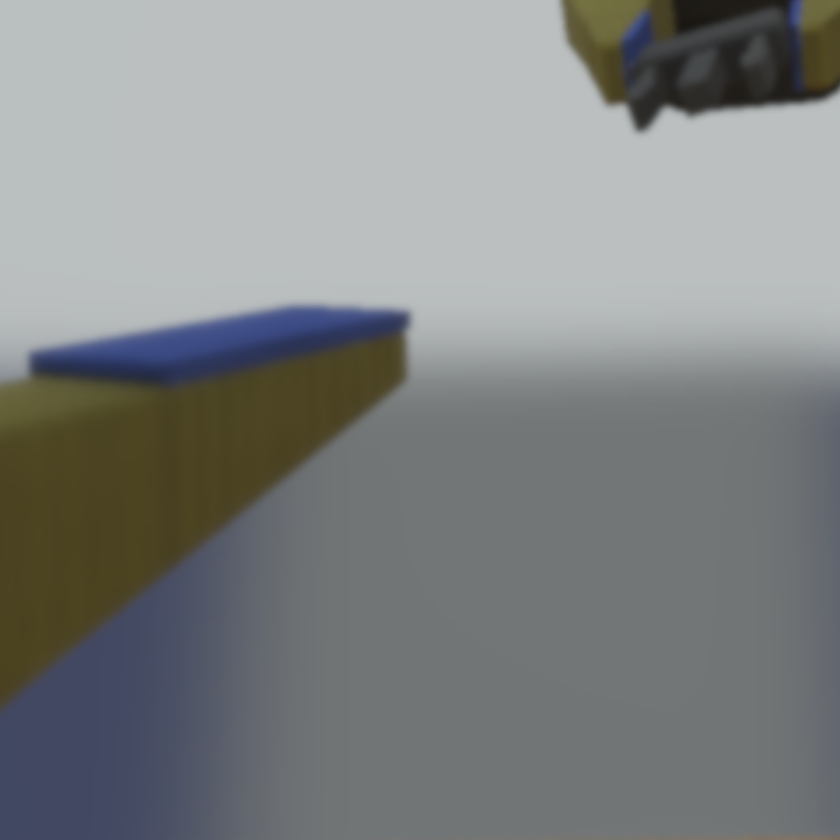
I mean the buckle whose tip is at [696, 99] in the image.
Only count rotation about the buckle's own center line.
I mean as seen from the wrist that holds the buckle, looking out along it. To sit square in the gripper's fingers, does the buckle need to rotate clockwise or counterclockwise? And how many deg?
11.3° counterclockwise
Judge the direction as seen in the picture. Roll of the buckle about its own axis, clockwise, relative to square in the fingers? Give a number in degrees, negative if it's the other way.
-11.3
